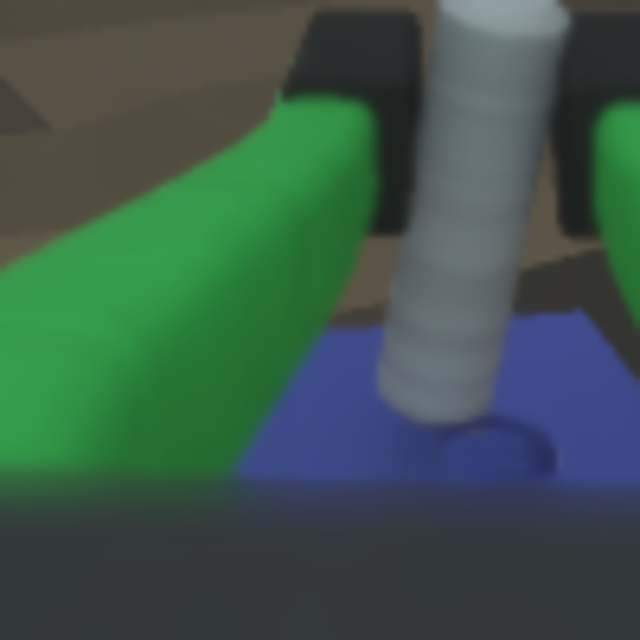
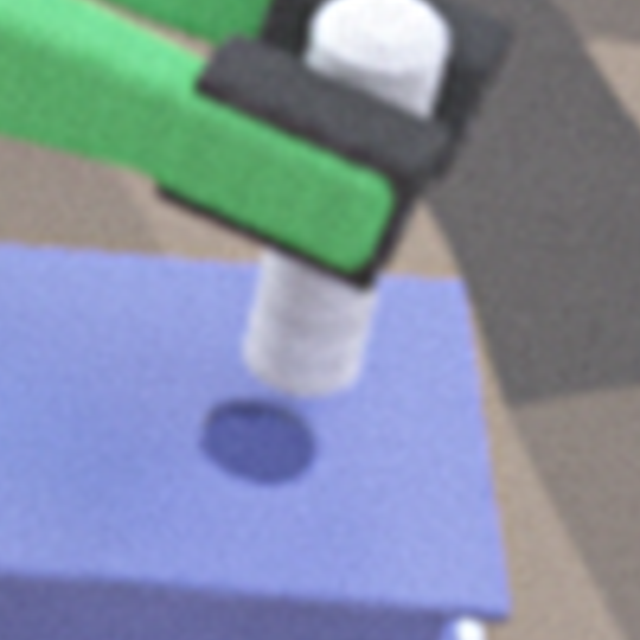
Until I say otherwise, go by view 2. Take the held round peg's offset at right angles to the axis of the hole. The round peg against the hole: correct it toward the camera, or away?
toward the camera

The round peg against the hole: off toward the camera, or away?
away

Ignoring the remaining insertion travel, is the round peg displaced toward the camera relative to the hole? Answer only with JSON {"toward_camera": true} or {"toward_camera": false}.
{"toward_camera": false}

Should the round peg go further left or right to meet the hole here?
left
